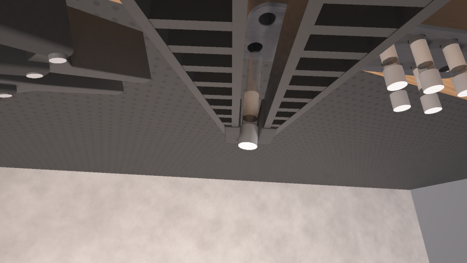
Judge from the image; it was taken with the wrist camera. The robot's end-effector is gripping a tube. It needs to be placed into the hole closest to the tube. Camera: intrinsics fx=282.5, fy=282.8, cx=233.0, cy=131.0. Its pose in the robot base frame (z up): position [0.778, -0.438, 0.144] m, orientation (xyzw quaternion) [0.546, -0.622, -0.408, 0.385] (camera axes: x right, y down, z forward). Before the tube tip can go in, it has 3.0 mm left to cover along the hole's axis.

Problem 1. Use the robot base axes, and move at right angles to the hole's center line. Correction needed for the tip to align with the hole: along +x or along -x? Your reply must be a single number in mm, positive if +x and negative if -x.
1.4
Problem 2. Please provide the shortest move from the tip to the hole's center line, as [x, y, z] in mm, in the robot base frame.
[1.4, 0.0, 0.0]
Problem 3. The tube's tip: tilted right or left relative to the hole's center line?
Right
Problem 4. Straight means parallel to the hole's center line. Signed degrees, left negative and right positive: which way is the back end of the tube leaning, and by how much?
-7°
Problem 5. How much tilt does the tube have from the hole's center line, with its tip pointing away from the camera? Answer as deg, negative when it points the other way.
5
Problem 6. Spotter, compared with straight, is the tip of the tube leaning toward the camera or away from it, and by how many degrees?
Away from the camera, 5°
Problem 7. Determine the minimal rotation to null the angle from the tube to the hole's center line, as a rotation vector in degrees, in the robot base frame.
[7, -5, 0]
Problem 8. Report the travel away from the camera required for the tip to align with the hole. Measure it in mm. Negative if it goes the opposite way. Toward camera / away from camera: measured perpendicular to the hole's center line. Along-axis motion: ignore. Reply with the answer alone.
-1.4
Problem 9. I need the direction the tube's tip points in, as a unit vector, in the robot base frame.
[-0.09, -0.12, -0.99]
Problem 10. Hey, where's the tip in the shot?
[255, 53]
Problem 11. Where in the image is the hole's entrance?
[255, 47]
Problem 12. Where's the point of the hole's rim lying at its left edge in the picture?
[247, 48]
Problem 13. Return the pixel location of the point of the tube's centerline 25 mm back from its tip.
[252, 86]
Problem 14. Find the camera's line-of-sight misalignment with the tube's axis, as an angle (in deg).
48
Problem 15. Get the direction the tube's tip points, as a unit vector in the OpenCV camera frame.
[0.10, -0.89, 0.44]
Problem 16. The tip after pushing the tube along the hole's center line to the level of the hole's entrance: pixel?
[255, 49]
